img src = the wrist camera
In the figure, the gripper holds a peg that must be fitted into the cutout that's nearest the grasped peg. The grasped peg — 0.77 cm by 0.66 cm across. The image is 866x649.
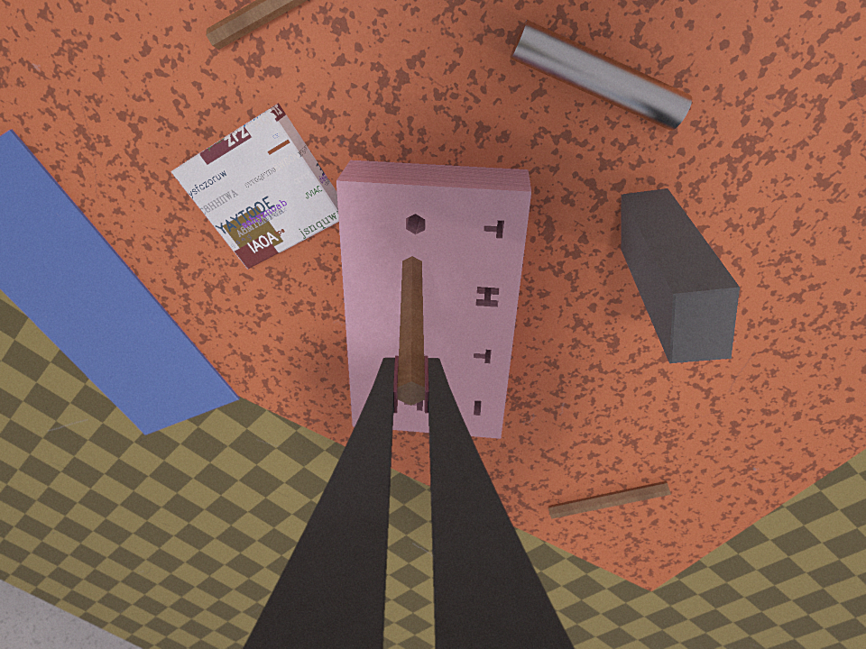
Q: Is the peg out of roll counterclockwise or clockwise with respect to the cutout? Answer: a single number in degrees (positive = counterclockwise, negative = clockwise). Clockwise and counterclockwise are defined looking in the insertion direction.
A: 0
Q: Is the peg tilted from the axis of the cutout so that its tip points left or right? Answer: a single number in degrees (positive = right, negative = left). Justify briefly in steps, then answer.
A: Tip at (412, 266)
50 mm back along its center line: (411, 352)
If it were straight, that would be at (390, 351)
The difference has a component of 20.8 px right
At about 3.74 px/mm, that's 20.8 / 3.74 = 5.6 mm
Its rear end leans asin(5.6 / 50) = 6° that way, so its tip points left
Answer: -6
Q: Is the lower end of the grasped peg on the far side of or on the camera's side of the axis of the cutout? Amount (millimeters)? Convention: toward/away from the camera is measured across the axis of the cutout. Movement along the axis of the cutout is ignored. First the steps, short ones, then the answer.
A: Tip at (412, 266), cutout at (415, 224)
Gap along the axis ≈ 31.4 mm
Pushed straight in, it lands at (421, 228)
Its miss has a component of 2.6 px away from the camera
Scale that way ≈ 2.4 px/mm
Offset = 2.6 / 2.4 = 1.1 mm
Answer: far side, 1.1 mm
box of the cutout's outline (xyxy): [405, 214, 425, 234]
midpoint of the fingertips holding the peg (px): (411, 366)
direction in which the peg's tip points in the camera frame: [-0.03, -0.55, 0.84]
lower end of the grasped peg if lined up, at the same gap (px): (404, 261)
